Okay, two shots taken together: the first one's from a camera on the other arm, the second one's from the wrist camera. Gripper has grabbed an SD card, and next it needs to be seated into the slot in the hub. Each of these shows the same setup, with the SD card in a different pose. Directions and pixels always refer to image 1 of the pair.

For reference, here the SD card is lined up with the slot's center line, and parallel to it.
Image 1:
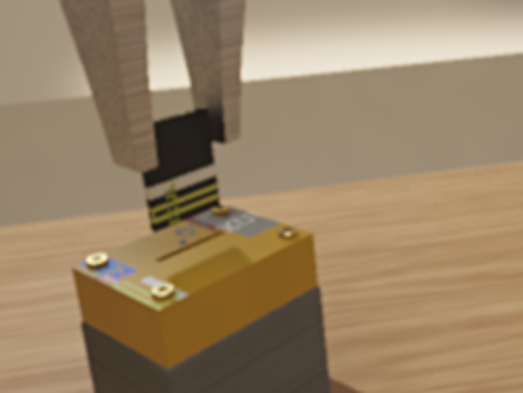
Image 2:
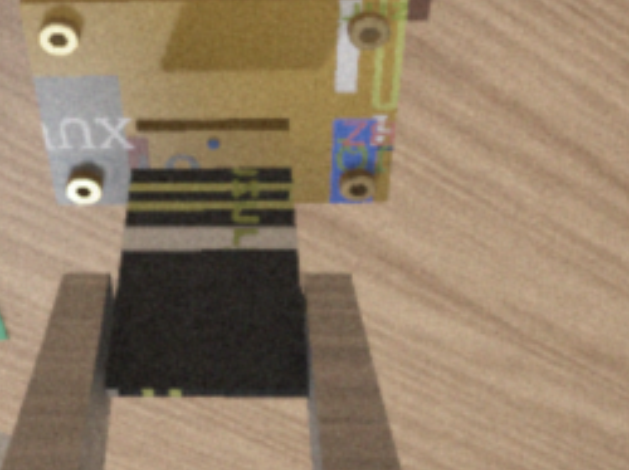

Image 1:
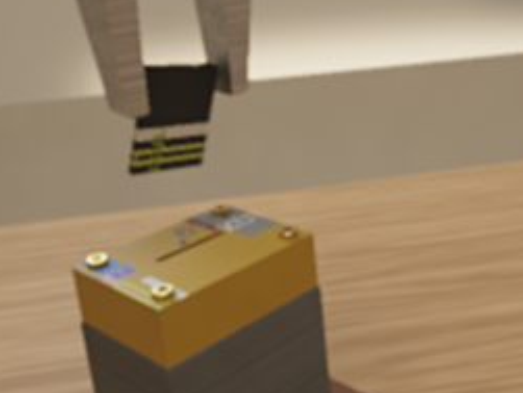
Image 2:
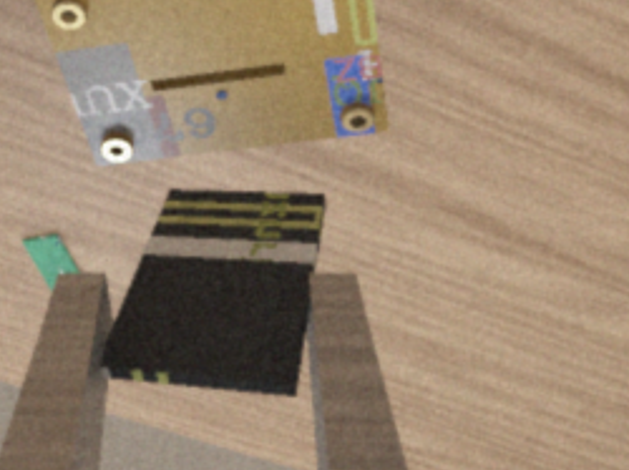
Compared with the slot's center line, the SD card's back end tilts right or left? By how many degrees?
Right, 15.7°
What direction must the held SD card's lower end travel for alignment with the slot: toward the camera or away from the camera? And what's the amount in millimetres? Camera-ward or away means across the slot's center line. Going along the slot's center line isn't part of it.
Away, 3.2 mm
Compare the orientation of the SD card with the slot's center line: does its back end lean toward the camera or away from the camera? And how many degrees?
Toward, 5.5°
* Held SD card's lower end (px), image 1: (166, 169)
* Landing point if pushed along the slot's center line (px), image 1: (179, 252)
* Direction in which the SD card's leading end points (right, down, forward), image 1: [-0.23, 0.92, 0.31]
